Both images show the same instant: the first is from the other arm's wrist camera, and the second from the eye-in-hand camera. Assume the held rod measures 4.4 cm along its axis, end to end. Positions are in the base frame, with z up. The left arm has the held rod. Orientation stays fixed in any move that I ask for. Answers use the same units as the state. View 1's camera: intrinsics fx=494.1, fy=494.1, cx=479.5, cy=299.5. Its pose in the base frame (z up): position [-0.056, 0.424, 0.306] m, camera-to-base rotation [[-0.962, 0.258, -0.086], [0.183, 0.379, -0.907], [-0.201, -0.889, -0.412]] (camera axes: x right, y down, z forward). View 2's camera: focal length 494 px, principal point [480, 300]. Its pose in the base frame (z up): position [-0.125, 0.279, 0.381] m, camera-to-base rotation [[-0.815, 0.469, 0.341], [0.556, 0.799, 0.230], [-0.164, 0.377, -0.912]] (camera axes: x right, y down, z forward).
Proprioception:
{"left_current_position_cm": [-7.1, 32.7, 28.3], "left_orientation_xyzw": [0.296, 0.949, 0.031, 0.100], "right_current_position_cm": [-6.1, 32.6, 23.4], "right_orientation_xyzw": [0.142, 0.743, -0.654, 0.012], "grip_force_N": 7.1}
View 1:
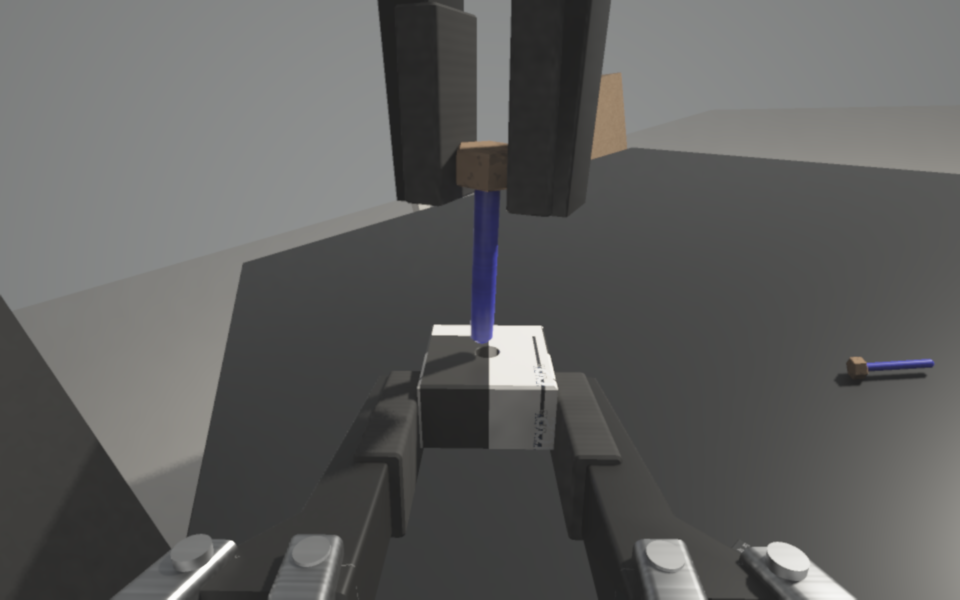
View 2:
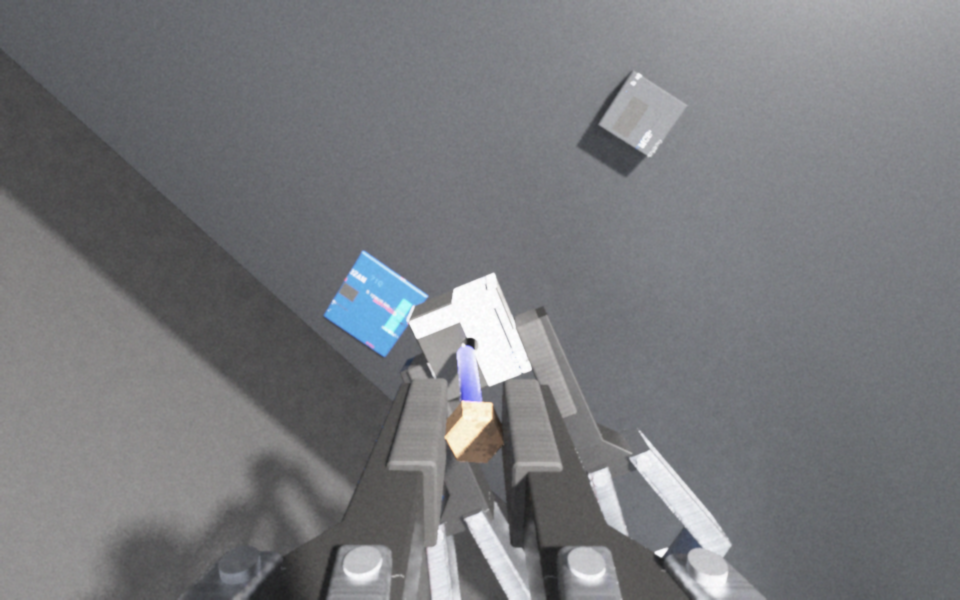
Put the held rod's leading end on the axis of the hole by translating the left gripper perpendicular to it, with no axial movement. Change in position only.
[-0.1, 0.0, 0.0]
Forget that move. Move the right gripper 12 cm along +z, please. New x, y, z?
[-6.1, 32.6, 35.4]
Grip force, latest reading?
7.1 N
